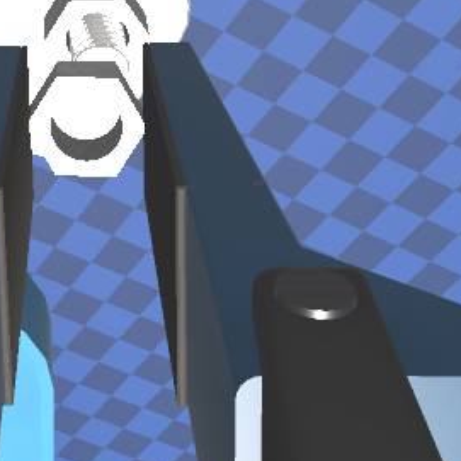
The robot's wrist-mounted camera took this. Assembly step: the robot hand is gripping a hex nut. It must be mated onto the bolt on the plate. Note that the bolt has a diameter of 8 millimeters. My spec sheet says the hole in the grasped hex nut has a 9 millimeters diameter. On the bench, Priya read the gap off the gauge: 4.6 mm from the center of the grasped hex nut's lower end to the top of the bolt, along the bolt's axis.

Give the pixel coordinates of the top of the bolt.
(100, 69)

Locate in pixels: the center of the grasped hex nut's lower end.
(85, 107)

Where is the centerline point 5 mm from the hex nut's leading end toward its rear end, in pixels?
(86, 121)

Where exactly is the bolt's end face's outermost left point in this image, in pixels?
(71, 72)

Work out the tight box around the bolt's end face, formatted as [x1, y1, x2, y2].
[71, 46, 129, 93]

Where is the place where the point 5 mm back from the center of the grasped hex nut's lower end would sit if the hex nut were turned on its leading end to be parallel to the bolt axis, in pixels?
(87, 131)

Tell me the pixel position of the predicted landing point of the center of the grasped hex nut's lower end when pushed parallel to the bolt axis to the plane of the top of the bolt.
(84, 85)

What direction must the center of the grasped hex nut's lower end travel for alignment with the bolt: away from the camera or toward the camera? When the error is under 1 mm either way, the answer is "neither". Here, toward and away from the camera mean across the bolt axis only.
toward

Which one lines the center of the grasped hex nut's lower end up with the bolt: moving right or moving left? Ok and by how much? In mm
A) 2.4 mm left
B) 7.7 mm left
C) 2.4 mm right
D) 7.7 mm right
C

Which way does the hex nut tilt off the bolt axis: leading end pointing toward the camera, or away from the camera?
away

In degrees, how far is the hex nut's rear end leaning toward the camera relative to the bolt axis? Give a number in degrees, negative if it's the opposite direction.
17
